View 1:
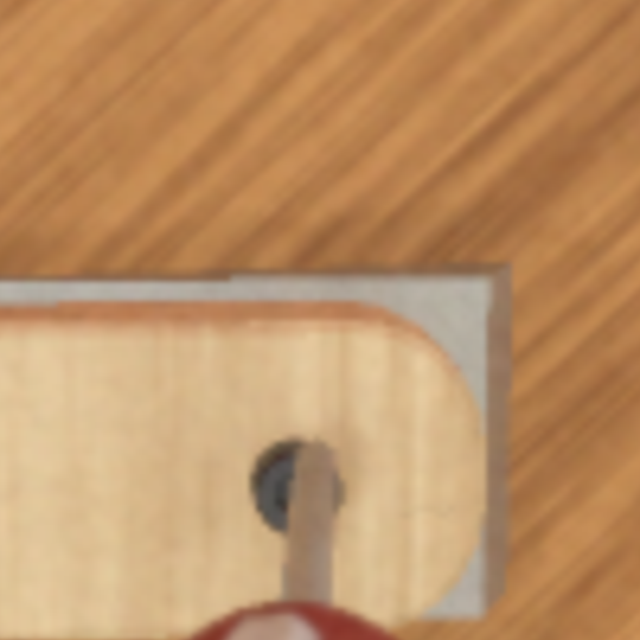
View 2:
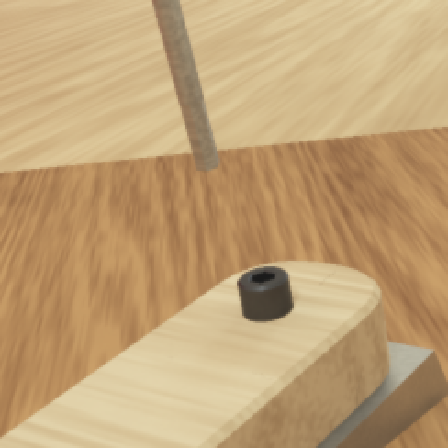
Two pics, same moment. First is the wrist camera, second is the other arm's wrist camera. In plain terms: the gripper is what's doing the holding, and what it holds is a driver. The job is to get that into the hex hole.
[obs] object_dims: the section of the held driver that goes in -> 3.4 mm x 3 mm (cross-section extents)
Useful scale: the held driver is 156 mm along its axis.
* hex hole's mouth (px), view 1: (299, 494)
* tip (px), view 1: (316, 459)
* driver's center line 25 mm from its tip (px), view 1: (310, 533)
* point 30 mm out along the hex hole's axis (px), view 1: (335, 576)
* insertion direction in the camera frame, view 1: [-0.10, -0.27, 0.96]
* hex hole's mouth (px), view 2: (262, 276)
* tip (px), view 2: (208, 166)
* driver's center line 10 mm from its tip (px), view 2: (191, 100)
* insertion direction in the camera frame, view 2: [0.15, 0.93, 0.34]
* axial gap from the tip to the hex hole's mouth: 16 mm
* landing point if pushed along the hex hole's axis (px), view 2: (228, 271)
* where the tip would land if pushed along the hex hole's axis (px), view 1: (298, 422)
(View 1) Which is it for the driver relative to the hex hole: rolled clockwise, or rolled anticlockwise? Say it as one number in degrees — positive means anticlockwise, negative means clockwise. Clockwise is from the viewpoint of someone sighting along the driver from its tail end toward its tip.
-0.3
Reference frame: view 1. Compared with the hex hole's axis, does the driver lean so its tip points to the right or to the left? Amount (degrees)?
6.4 degrees right
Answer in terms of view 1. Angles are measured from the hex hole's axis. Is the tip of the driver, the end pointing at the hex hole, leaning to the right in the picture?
Yes
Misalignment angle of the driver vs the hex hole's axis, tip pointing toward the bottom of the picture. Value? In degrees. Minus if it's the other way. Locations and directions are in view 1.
-1.0
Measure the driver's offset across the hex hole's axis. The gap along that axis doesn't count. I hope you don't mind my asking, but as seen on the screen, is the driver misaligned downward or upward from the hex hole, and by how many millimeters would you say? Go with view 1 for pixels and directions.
Upward, 6 mm
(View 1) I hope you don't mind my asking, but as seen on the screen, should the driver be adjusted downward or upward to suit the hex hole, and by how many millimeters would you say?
Downward, 6 mm
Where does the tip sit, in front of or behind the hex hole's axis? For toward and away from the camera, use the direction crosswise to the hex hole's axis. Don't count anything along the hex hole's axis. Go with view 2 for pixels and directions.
behind
